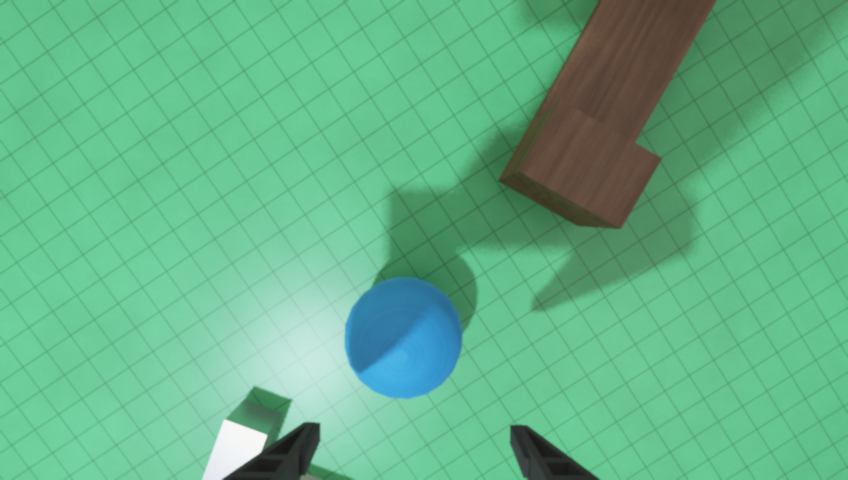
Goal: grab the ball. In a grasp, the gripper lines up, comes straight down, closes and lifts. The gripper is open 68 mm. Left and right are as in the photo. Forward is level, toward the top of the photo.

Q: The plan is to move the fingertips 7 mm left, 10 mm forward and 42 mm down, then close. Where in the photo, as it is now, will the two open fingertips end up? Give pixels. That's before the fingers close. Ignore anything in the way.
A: [326, 362] and [473, 364]

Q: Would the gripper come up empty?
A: No.

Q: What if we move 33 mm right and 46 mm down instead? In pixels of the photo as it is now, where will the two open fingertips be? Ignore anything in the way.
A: [414, 378] and [556, 380]

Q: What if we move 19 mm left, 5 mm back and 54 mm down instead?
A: [309, 383] and [447, 385]

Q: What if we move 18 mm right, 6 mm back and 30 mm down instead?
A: [379, 406] and [534, 408]

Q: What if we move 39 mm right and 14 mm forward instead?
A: [430, 393] and [619, 395]

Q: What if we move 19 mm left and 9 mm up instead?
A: [256, 446] and [458, 448]
